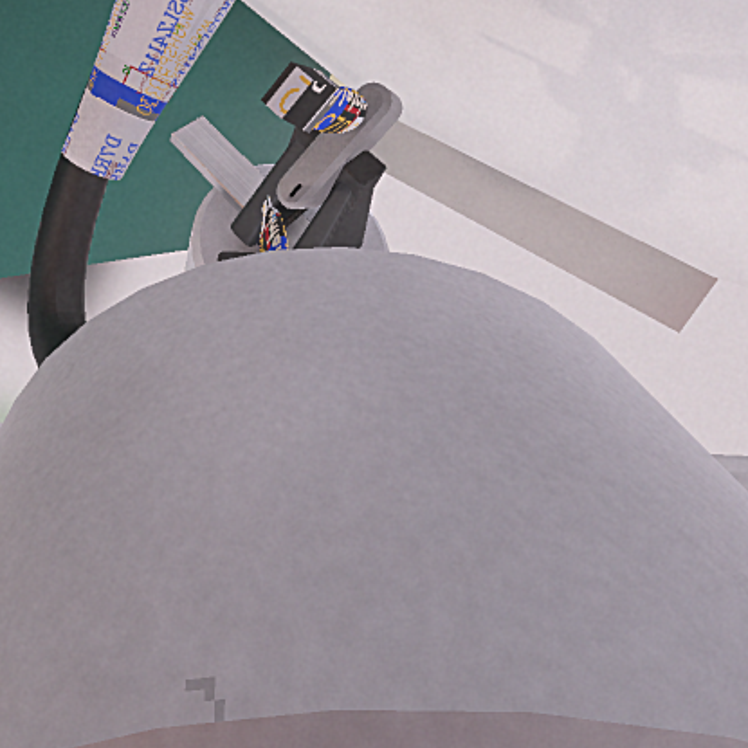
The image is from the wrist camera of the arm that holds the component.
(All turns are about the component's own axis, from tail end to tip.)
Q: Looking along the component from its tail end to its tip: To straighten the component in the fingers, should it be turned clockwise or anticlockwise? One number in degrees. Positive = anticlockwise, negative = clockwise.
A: 16.0

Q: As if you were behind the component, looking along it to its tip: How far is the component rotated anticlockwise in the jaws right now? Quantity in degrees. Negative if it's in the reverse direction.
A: -16.0

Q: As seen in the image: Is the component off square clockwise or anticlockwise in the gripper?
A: Clockwise
